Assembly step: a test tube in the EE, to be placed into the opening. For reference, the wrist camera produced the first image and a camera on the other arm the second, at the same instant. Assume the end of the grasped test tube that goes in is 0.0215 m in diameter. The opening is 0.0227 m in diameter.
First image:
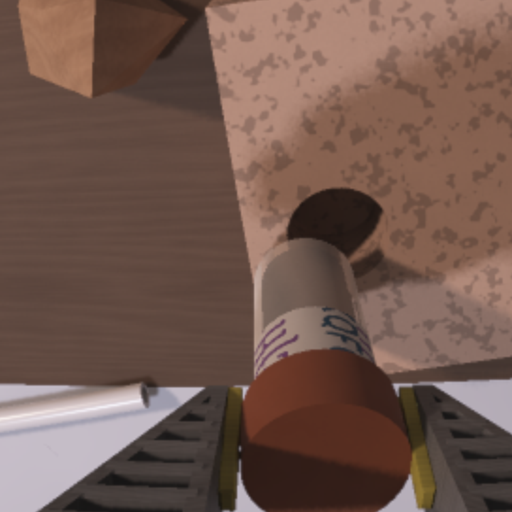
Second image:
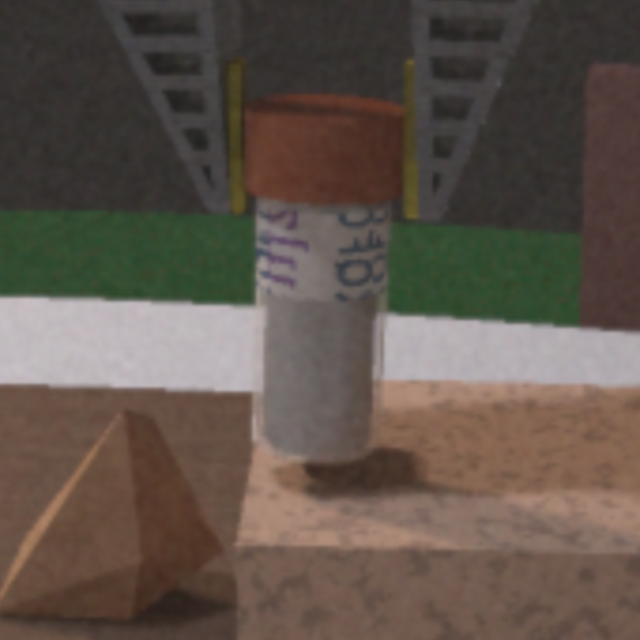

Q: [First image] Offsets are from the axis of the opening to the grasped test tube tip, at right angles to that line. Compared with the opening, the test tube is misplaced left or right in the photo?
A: Left
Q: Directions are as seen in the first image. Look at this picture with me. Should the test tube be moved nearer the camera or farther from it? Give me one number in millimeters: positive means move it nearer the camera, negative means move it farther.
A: +6.9 mm
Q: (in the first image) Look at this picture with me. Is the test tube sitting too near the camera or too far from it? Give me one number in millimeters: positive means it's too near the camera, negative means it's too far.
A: -6.9 mm
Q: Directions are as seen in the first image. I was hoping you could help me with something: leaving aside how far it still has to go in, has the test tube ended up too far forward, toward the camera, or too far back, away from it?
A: back
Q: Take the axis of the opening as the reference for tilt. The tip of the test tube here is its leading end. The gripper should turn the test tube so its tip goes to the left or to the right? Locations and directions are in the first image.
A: So the tip goes to the right.
